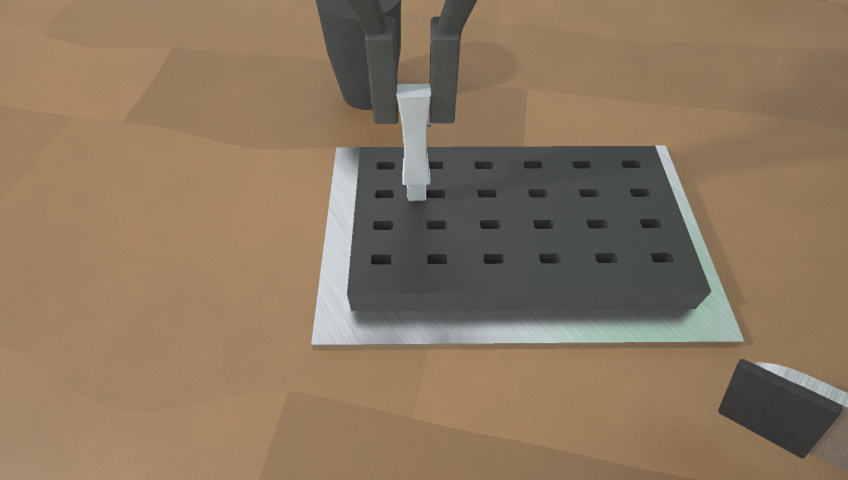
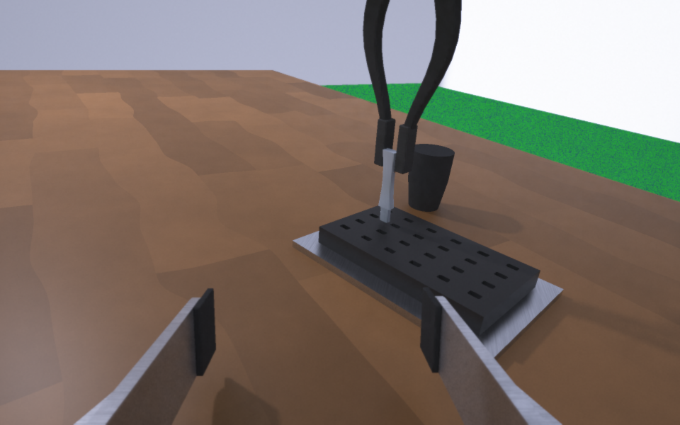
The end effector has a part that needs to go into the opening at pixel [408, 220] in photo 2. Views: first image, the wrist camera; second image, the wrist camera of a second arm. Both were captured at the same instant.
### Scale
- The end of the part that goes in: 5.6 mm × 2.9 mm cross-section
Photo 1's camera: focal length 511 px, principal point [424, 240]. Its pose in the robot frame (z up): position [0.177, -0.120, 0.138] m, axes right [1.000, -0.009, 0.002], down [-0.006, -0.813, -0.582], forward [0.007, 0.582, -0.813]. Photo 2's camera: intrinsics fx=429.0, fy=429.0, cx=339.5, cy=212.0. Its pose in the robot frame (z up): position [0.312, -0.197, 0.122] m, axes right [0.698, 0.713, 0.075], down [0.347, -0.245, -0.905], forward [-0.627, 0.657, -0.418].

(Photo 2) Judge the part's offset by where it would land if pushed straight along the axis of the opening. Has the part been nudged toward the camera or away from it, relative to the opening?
Toward it
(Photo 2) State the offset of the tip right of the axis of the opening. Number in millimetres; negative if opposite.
-13.7
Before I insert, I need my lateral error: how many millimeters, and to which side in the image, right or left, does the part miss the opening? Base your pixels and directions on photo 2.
13.7 mm, left
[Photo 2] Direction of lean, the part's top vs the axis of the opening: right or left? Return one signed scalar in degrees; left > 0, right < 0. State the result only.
2
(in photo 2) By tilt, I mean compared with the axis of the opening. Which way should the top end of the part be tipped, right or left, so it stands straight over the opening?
It should be tipped right.
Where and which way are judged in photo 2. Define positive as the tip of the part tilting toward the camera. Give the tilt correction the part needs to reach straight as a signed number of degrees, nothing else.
2
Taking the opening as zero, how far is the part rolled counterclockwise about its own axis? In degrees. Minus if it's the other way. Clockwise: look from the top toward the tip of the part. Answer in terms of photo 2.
1
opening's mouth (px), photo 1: [434, 165]
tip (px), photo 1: [416, 197]
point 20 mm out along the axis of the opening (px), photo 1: [436, 118]
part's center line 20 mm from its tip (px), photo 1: [415, 153]
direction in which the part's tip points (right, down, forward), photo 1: [0.01, 0.54, 0.84]
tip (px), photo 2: [384, 220]
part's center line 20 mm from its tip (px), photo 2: [387, 188]
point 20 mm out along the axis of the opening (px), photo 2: [413, 189]
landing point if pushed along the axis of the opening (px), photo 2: [384, 223]
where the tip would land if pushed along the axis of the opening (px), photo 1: [416, 200]
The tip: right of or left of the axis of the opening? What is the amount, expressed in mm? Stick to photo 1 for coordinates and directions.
5.7 mm left
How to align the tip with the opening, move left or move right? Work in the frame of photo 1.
right
